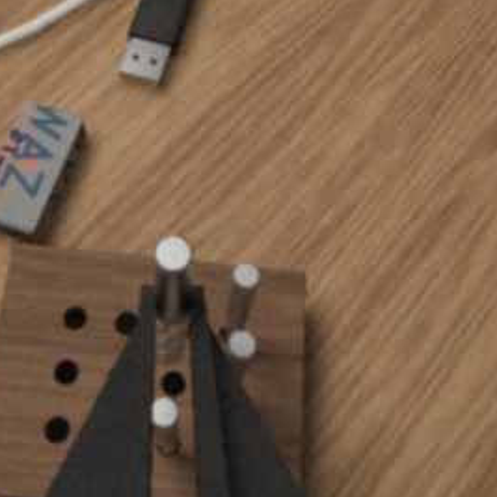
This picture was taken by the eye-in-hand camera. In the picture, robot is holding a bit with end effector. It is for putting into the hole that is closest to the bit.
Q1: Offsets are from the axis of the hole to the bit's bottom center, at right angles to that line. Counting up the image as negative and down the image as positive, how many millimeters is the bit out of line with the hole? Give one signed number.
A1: -0.8 mm
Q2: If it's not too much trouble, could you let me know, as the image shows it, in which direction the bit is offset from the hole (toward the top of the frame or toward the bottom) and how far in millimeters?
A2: Toward the top of the frame, 0.8 mm
